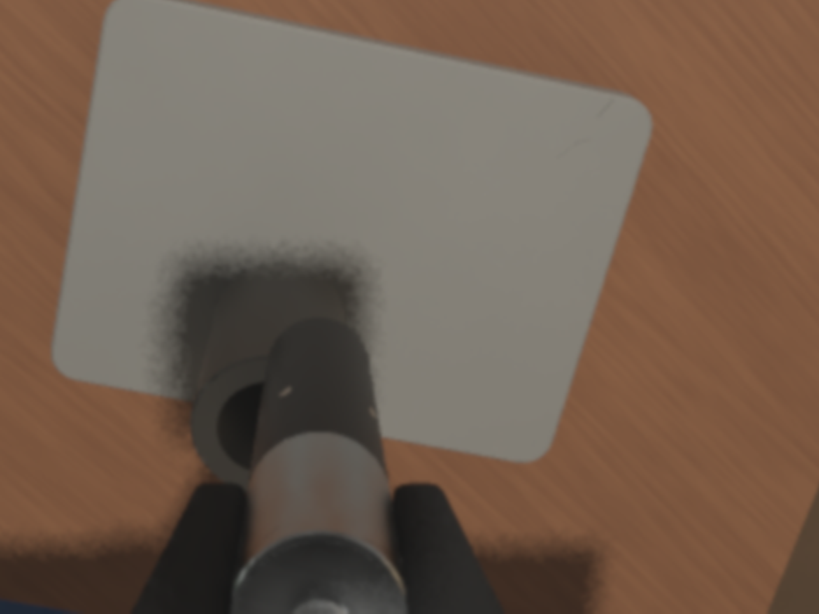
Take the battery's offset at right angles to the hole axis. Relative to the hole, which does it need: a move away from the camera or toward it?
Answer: away
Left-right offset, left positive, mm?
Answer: -6.3 mm
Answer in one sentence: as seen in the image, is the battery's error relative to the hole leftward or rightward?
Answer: Its error is rightward.
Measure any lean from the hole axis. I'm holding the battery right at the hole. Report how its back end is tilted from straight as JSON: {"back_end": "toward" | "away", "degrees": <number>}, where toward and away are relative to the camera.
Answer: {"back_end": "toward", "degrees": 12}
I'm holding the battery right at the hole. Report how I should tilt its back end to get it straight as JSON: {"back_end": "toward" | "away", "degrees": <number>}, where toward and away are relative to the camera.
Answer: {"back_end": "away", "degrees": 12}
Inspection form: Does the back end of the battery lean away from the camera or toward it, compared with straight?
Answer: The back end leans 12° toward the camera.
